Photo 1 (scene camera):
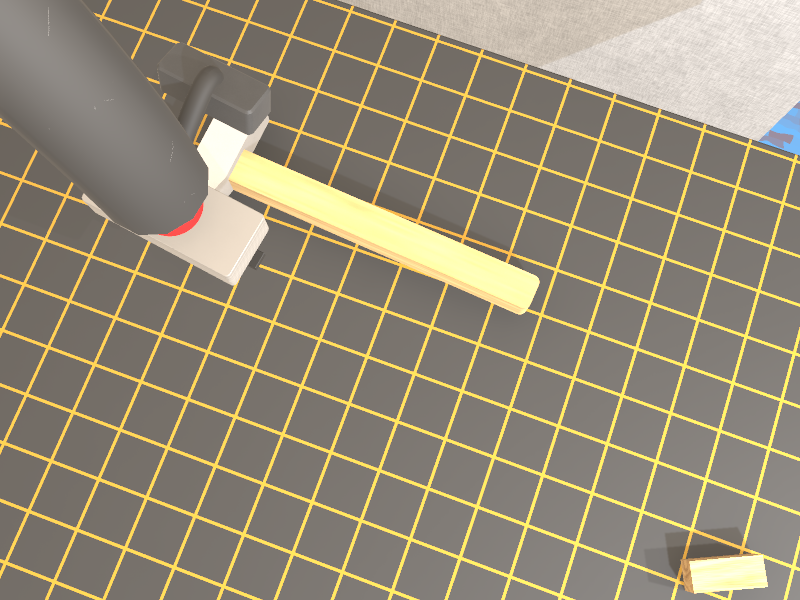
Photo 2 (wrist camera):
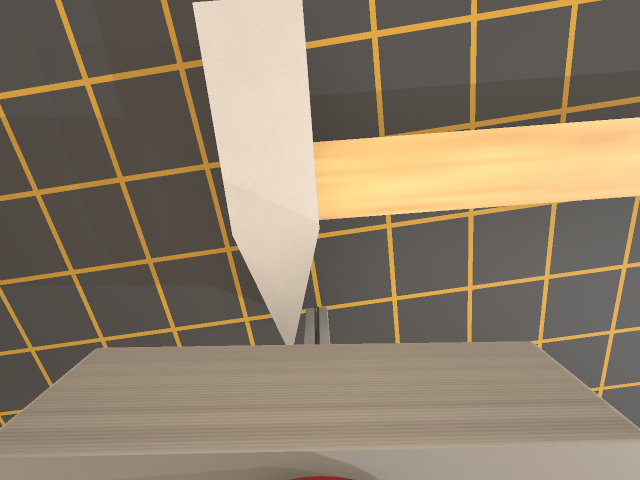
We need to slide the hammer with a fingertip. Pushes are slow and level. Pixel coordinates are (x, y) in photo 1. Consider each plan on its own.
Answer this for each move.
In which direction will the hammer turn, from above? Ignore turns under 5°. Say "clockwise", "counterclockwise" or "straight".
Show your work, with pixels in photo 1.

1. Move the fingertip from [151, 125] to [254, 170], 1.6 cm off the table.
Center of mass: [242, 165]
The line of the push goes through the center of mass.
That leaves almost no lever to turn it.
Answer: straight

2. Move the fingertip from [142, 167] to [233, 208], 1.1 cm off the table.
Center of mass: [242, 165]
Looking along the push, its line passes 3.2 cm right of the center of mass.
Pushing on the right turns it counterclockwise.
Answer: counterclockwise

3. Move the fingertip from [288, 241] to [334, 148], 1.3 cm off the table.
Center of mass: [242, 165]
Looking along the push, its line passes 5.7 cm right of the center of mass.
Pushing on the right turns it counterclockwise.
Answer: counterclockwise

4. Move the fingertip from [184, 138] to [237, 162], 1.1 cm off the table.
Center of mass: [242, 165]
Looking along the push, its line passes 0.1 cm left of the center of mass.
That leaves almost no lever to turn it.
Answer: straight

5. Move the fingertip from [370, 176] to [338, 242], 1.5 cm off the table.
Center of mass: [242, 165]
Looking along the push, its line passes 9.2 cm left of the center of mass.
Pushing on the left turns it clockwise.
Answer: clockwise
